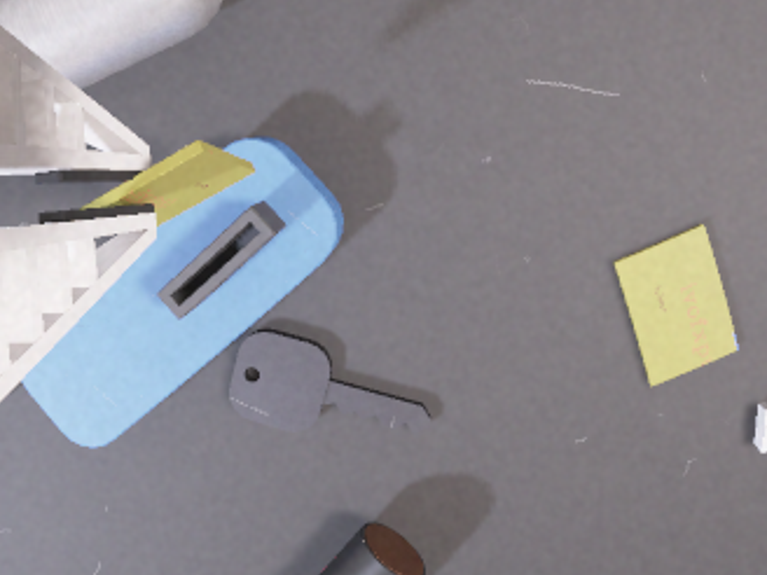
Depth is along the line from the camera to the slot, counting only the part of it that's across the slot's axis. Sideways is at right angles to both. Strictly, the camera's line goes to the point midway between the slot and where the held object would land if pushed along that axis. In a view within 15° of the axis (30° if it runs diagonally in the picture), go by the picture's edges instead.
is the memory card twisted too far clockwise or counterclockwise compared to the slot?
clockwise
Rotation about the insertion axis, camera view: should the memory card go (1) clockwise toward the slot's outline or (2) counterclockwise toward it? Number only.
2
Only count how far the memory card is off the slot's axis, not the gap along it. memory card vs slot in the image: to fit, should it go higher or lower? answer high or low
low
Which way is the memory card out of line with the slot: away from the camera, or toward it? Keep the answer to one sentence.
It is out of line toward the camera.
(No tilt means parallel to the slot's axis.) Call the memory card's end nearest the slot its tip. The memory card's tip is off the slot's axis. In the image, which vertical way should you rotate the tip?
Up
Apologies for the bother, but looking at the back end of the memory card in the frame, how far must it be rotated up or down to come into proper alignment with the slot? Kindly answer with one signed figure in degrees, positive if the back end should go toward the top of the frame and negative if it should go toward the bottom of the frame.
-10°
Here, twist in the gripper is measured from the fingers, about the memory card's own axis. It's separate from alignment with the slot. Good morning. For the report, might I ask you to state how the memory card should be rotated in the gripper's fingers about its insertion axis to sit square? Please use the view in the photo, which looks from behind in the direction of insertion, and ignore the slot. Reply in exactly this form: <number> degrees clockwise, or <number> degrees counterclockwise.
23 degrees clockwise
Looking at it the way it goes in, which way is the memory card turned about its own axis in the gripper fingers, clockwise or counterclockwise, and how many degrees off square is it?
23° counterclockwise
